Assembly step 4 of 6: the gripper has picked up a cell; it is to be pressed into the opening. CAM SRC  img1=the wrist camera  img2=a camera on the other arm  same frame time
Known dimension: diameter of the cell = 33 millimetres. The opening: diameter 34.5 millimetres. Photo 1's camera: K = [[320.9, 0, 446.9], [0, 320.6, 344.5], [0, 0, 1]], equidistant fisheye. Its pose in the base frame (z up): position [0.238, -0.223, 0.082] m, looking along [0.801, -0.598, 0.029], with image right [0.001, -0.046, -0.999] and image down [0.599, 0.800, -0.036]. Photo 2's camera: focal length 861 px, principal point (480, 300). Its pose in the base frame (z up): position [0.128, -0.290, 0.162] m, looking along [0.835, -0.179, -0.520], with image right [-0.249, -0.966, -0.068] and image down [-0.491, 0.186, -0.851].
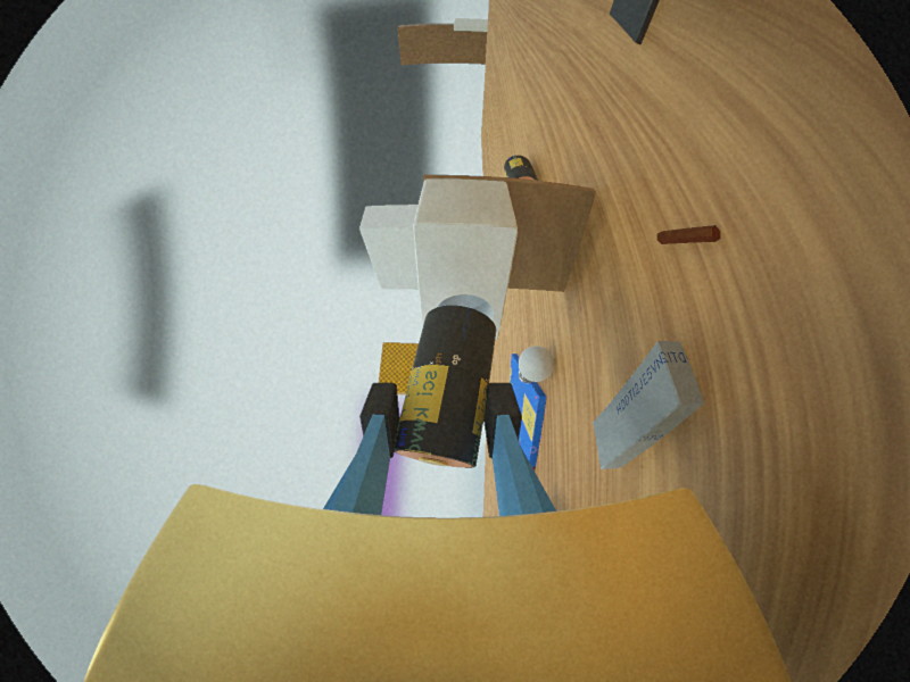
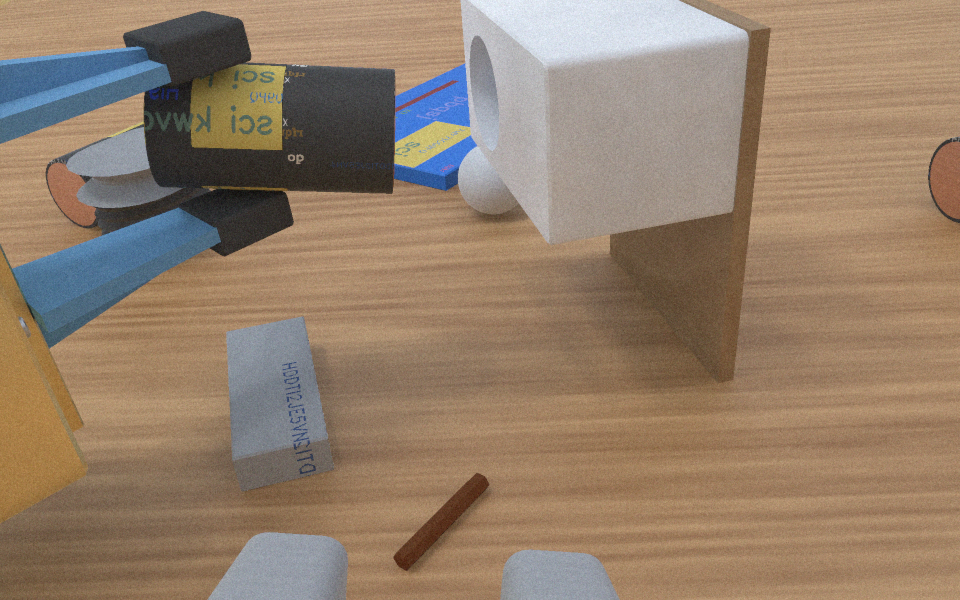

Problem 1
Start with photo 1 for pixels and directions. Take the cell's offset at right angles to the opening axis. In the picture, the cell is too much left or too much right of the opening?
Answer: Too much left
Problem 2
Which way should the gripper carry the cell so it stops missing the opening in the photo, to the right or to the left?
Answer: It should carry it to the right.
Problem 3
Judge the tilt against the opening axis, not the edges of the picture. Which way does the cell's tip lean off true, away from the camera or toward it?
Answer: Toward
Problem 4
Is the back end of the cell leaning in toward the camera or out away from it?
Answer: away
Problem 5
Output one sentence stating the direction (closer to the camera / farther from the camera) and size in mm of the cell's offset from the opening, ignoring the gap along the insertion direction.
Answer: The cell is 29 mm closer to the camera.
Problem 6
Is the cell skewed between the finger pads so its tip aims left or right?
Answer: Right
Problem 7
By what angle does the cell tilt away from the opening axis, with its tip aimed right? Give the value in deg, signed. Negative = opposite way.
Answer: +8
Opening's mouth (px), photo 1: (464, 315)
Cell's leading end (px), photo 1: (460, 325)
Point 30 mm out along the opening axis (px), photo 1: (463, 357)
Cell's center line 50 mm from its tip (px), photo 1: (439, 433)
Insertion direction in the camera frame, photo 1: [0.05, -0.80, 0.60]
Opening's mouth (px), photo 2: (483, 93)
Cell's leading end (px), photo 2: (394, 132)
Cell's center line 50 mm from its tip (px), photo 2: (203, 125)
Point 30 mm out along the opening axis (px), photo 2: (386, 108)
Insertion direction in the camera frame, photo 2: [0.97, -0.19, 0.18]
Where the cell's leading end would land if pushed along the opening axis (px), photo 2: (509, 114)
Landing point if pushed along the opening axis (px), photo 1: (461, 278)
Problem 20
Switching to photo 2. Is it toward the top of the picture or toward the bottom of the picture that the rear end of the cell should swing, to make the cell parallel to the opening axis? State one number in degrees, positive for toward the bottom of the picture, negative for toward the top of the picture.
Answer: +11
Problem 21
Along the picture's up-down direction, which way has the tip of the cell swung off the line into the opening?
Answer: Downward
